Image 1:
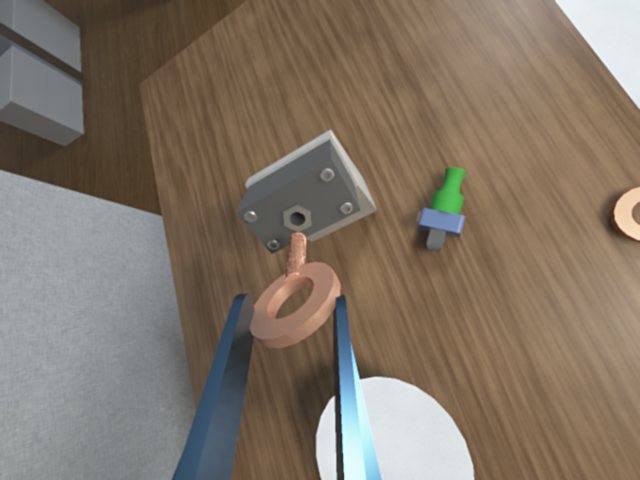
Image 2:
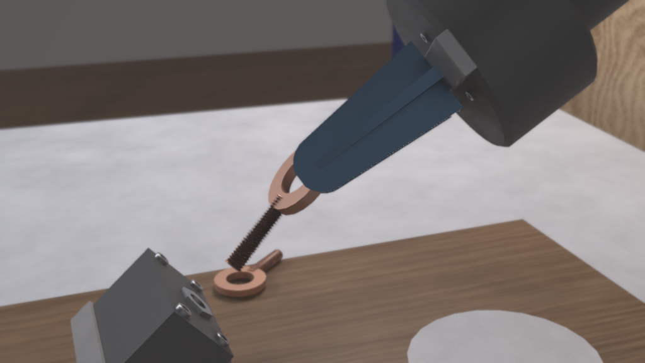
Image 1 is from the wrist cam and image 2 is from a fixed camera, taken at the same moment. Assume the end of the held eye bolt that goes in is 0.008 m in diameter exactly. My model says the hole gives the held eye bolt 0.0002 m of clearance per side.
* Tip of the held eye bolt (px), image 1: (297, 239)
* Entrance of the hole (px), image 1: (297, 219)
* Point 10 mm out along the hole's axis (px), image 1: (296, 229)
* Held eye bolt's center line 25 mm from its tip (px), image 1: (296, 268)
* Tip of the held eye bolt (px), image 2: (232, 266)
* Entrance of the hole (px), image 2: (198, 301)
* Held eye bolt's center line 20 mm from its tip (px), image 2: (263, 226)
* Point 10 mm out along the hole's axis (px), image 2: (215, 283)
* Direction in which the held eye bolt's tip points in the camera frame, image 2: [-0.61, 0.79, -0.05]
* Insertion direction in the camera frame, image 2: [-0.70, 0.72, -0.01]
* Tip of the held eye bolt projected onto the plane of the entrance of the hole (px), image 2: (199, 300)
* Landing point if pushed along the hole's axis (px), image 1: (300, 219)

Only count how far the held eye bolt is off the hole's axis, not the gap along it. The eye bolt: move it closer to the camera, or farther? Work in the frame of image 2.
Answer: Closer

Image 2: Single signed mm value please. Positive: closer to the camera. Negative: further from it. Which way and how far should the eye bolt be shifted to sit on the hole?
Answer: 1.5

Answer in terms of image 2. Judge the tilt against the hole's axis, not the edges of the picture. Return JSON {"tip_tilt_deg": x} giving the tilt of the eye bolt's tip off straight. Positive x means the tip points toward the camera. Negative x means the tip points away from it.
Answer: {"tip_tilt_deg": 3}

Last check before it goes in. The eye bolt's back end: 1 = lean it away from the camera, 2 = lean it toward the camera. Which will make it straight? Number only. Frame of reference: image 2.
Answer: 2

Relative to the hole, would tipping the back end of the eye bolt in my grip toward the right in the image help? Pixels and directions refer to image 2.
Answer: Yes

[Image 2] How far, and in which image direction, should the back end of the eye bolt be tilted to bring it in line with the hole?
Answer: 6° to the right
